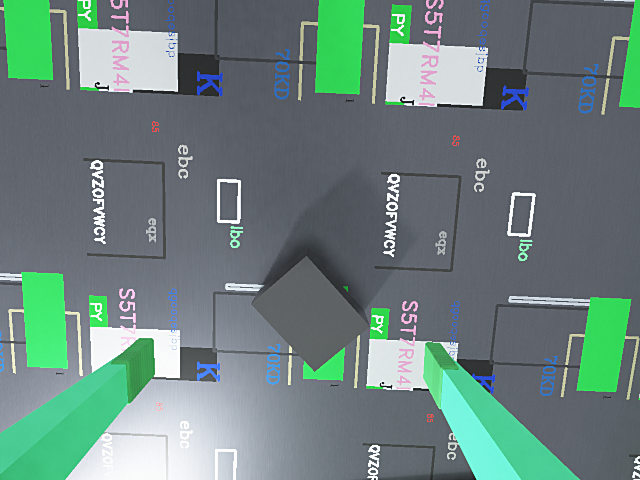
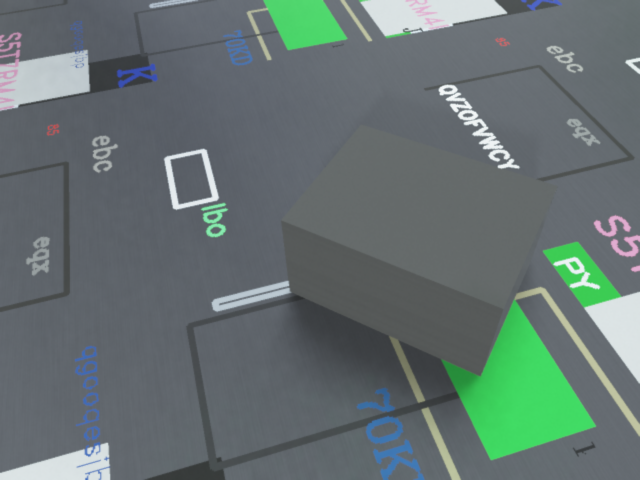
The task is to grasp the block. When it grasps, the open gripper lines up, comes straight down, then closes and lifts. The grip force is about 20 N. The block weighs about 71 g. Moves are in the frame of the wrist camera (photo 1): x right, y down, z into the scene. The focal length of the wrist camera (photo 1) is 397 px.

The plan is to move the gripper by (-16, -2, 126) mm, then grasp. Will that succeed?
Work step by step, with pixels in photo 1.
Open fingertips: (209, 298) and (350, 301)
Their height above the table: 4 mm
Way in: a finger hits the block at (354, 309).
Answer: No.

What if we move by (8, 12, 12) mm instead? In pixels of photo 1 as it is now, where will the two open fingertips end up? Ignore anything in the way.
(189, 378) and (437, 382)

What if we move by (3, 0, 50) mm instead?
(203, 325) and (402, 328)

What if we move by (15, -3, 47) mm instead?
(228, 321) and (429, 324)

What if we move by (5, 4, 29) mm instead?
(195, 346) and (417, 350)

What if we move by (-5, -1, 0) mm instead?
(139, 354) and (408, 358)

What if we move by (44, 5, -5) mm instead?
(277, 373) and (555, 378)

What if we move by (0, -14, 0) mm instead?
(154, 317) and (422, 321)
